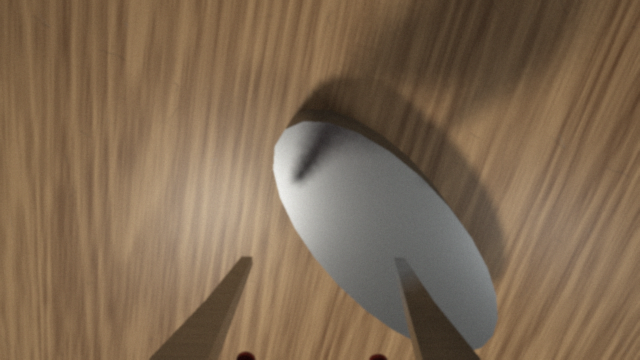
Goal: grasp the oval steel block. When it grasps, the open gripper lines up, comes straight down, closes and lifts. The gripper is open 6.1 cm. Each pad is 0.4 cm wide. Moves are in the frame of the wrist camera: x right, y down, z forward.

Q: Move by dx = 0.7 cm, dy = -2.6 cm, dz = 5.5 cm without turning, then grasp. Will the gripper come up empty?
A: Yes

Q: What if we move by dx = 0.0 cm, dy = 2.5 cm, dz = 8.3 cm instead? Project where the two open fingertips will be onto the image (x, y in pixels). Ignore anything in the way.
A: (274, 273) and (369, 273)

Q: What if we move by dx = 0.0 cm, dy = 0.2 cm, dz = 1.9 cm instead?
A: (259, 256) and (385, 257)

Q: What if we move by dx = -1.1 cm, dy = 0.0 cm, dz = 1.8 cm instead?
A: (236, 252) and (362, 252)

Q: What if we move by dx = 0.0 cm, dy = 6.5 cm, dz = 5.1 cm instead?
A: (267, 355) and (376, 357)
